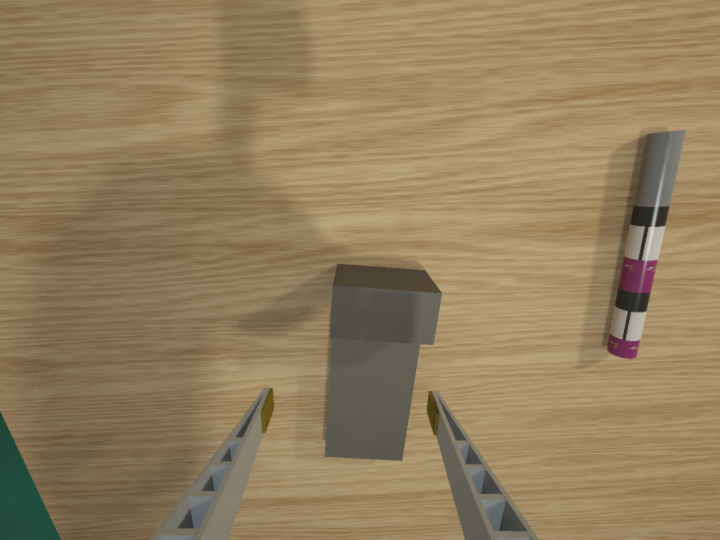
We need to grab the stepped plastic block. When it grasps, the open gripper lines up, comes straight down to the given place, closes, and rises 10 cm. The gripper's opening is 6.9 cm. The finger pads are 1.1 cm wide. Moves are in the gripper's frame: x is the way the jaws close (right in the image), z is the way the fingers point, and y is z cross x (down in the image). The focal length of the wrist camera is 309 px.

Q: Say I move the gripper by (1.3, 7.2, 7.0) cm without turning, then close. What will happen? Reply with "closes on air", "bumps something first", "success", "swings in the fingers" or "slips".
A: success

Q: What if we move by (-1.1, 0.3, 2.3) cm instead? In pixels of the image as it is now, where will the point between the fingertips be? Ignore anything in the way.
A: (330, 372)

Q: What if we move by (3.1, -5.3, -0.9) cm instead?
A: (434, 299)
